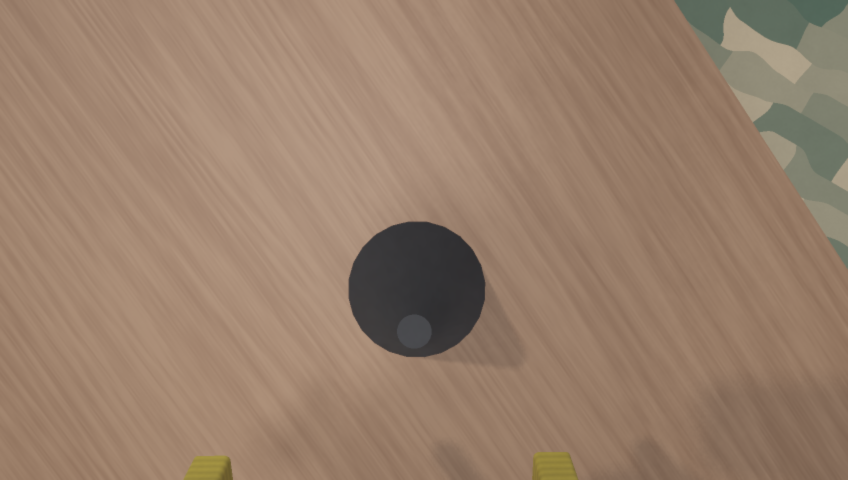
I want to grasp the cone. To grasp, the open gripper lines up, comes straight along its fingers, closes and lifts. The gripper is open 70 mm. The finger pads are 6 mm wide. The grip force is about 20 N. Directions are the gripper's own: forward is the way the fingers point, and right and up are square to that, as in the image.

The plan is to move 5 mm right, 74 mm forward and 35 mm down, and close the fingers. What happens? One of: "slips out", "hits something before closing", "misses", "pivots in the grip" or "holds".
misses

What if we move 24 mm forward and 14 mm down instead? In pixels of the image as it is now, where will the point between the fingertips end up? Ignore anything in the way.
[389, 453]

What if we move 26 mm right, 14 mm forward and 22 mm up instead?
[490, 355]

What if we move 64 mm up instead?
[372, 206]

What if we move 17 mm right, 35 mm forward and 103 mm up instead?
[451, 0]
